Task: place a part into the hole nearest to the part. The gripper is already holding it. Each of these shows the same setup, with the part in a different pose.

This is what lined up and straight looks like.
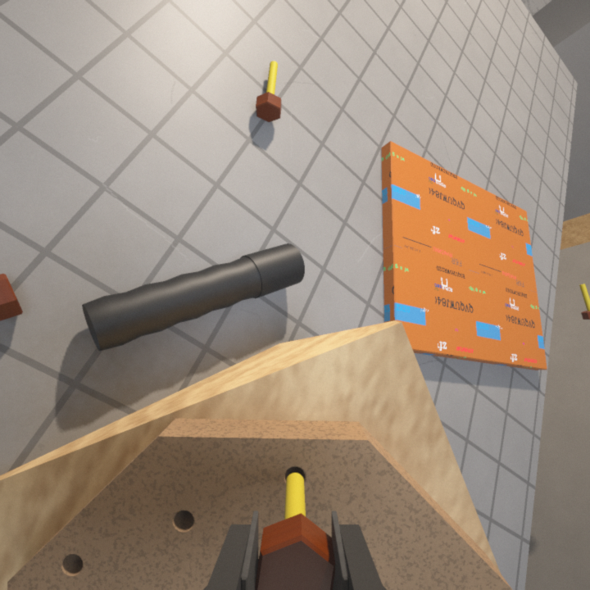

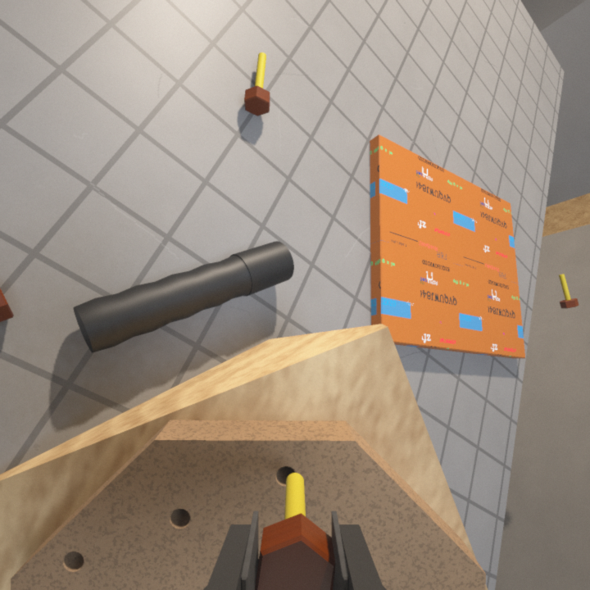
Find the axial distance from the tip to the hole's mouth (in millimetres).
7.6 mm

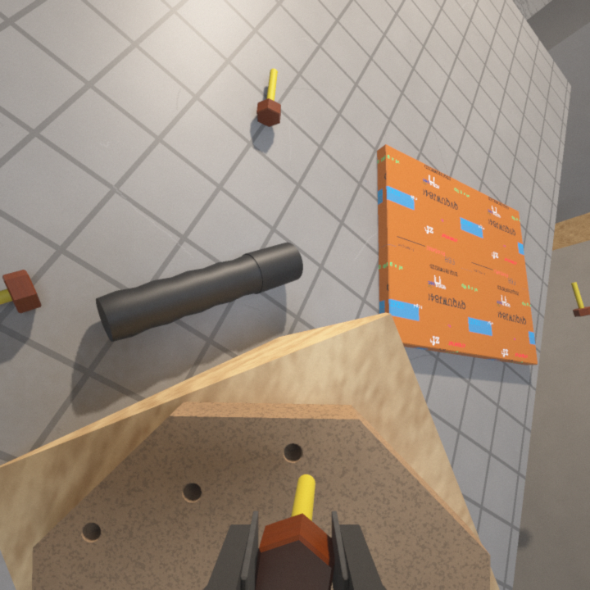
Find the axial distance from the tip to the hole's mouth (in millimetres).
12.2 mm

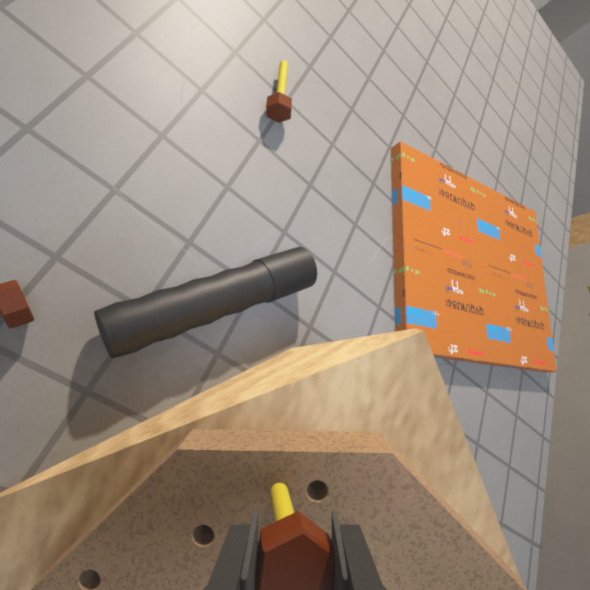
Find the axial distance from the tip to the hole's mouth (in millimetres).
0.5 mm

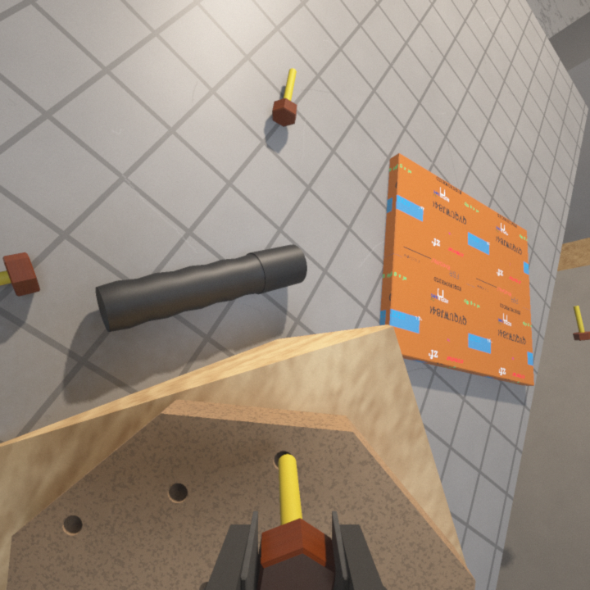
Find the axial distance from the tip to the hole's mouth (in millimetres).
10.5 mm

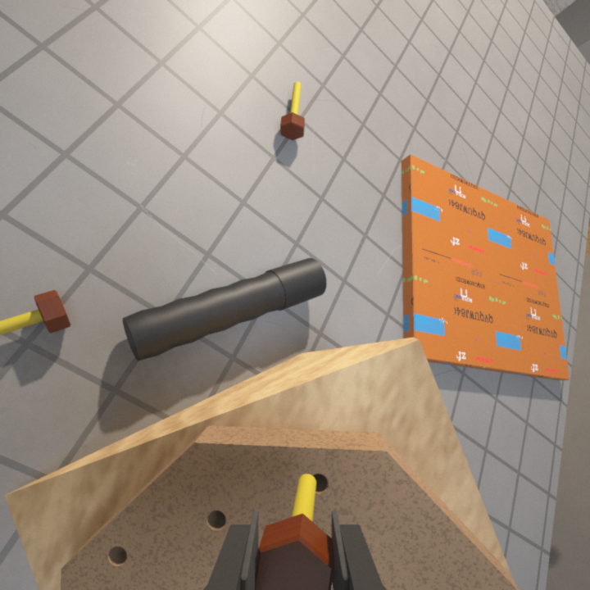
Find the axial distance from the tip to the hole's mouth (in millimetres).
10.5 mm
